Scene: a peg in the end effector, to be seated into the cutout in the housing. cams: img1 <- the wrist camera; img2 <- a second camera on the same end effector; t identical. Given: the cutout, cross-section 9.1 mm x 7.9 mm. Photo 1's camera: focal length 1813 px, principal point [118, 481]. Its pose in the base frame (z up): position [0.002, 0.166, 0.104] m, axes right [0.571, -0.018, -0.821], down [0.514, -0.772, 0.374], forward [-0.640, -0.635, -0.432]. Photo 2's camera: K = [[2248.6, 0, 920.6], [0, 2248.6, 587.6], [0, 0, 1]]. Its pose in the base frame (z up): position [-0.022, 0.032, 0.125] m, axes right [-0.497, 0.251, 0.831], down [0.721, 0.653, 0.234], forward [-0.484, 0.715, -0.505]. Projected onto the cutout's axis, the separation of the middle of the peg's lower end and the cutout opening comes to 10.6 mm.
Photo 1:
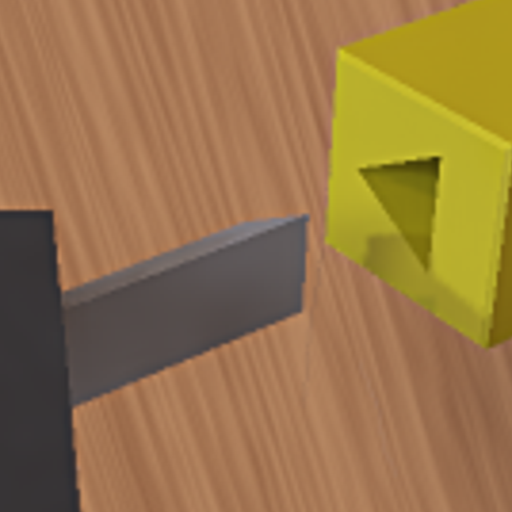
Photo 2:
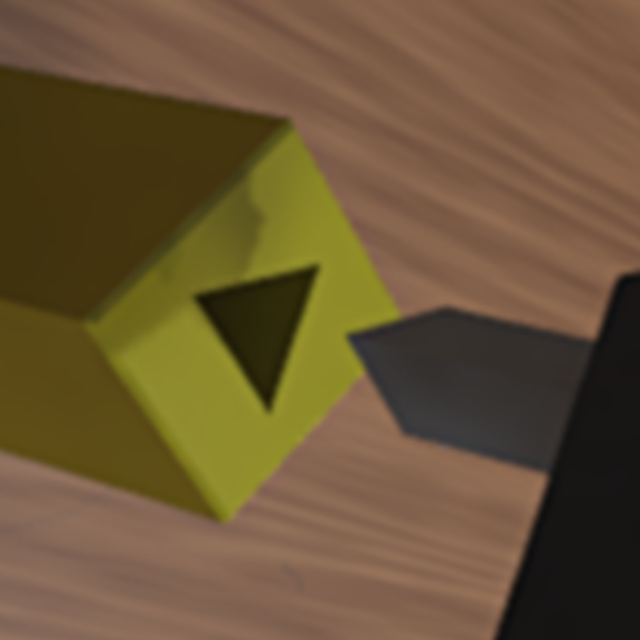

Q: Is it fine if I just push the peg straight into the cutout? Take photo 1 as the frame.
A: Yes. It's lined up and straight, so slide it straight in.
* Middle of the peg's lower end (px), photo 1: [285, 249]
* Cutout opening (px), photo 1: [407, 200]
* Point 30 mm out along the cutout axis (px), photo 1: [34, 352]
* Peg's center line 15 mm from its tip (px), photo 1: [93, 325]
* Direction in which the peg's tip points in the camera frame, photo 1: [0.82, -0.37, 0.43]
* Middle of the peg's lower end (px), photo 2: [398, 358]
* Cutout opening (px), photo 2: [261, 324]
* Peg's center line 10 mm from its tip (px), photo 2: [540, 394]
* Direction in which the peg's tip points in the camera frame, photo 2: [-0.83, -0.23, 0.50]
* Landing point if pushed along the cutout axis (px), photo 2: [262, 323]
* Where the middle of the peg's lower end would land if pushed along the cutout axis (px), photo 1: [407, 199]
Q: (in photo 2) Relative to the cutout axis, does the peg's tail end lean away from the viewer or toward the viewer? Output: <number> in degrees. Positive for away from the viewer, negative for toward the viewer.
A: 0.4
